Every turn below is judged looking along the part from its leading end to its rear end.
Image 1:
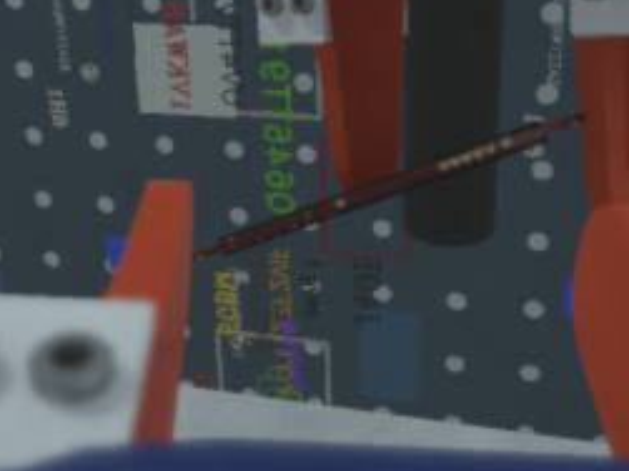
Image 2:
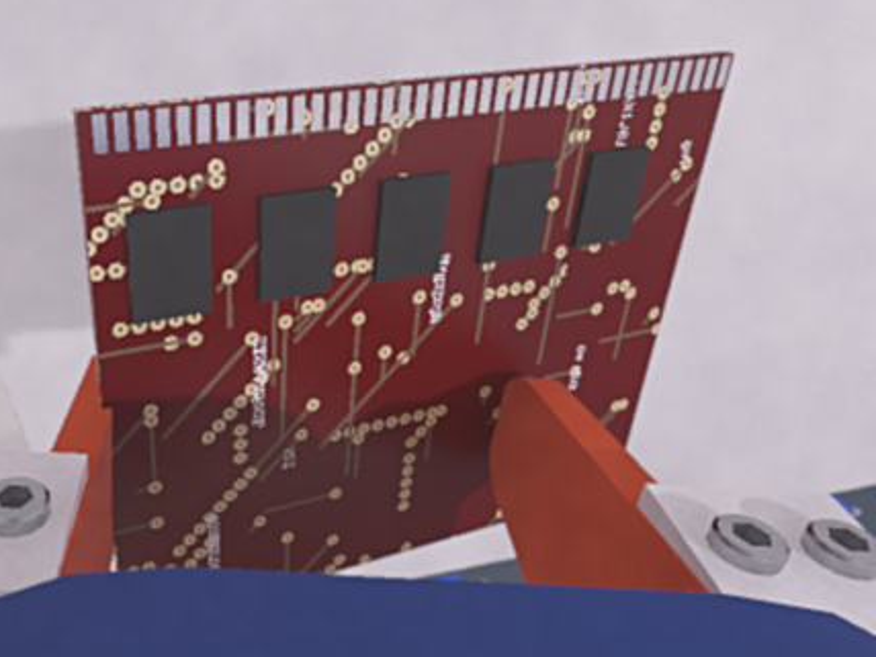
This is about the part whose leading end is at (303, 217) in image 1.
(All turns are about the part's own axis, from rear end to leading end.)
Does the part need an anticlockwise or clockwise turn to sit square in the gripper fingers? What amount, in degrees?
20.7° clockwise
